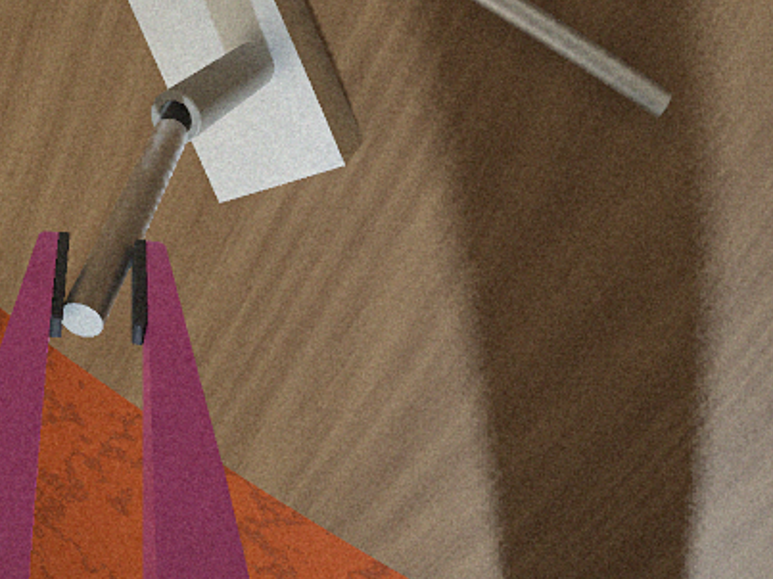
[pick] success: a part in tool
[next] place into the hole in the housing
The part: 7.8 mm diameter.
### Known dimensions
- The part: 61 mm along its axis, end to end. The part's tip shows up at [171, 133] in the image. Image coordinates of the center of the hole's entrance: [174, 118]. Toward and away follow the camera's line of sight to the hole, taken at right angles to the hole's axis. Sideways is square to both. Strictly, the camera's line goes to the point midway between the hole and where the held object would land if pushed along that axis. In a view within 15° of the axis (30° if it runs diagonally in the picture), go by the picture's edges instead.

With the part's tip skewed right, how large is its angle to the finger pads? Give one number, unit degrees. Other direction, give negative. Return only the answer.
17
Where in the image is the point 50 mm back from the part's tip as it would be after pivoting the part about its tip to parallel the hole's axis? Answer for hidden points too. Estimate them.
[40, 224]
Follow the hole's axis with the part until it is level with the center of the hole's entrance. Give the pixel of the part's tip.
[178, 128]
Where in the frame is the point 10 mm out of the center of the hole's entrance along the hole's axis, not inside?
[153, 132]
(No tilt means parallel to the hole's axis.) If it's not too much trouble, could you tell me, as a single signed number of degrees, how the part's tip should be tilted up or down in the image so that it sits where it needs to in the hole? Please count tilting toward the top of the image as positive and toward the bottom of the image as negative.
-16°
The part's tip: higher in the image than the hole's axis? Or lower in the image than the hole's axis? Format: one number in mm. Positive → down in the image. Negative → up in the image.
2.4
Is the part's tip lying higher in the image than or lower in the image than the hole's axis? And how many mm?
Lower, 2.4 mm
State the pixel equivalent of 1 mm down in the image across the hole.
4.4
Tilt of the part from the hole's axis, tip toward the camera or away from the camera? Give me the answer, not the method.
Away
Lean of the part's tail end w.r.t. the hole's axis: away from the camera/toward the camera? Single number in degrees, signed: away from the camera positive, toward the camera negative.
-3
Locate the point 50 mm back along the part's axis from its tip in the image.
[100, 279]
